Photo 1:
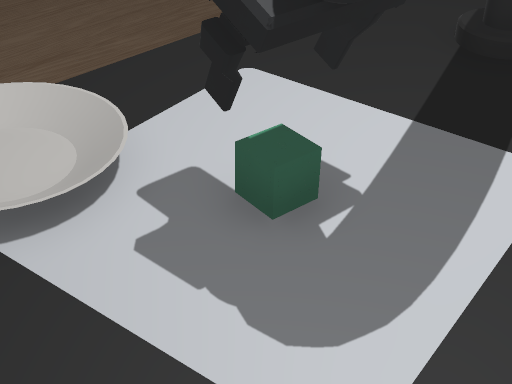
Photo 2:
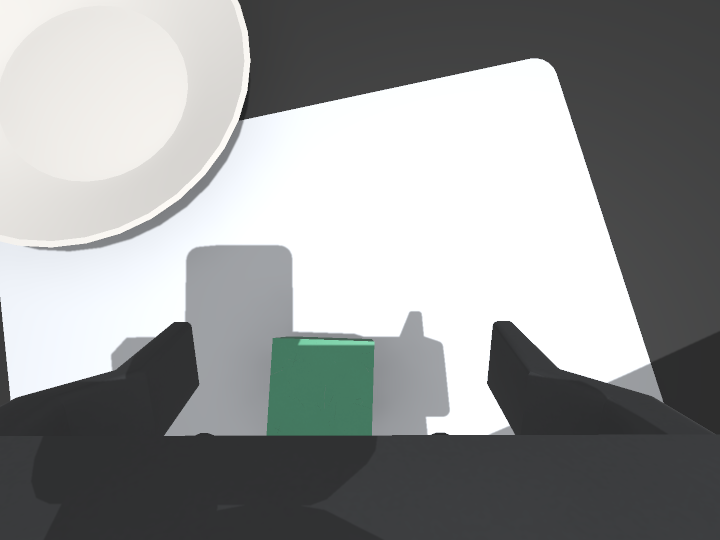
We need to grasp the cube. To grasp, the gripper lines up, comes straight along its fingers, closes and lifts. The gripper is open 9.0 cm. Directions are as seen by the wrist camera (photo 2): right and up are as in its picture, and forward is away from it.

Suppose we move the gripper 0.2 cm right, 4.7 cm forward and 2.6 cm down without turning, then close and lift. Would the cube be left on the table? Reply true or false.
false

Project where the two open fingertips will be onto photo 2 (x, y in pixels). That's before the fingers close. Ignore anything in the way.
[244, 393] and [458, 392]
